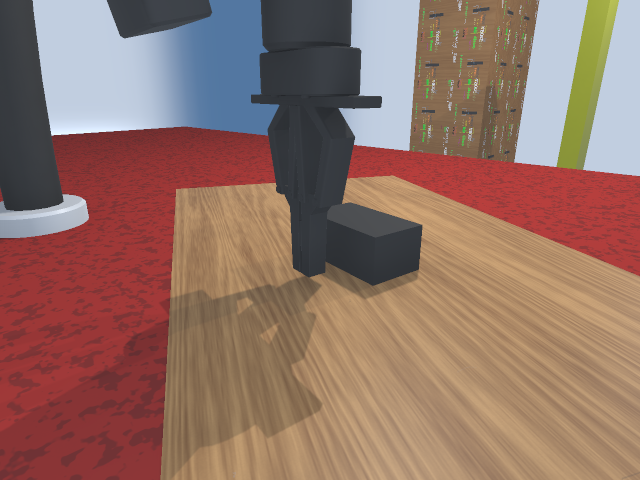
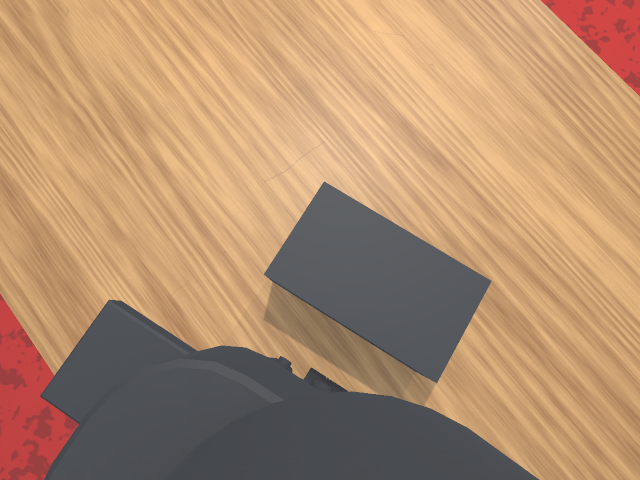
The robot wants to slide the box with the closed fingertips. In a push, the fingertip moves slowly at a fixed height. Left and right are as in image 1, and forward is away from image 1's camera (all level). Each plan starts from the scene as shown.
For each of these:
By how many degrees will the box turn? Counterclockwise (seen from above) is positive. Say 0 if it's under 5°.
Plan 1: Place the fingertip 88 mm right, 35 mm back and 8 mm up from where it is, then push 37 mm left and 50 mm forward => 0
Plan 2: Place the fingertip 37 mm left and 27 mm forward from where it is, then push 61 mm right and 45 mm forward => -37
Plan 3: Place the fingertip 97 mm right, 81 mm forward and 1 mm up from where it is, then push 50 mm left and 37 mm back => 0
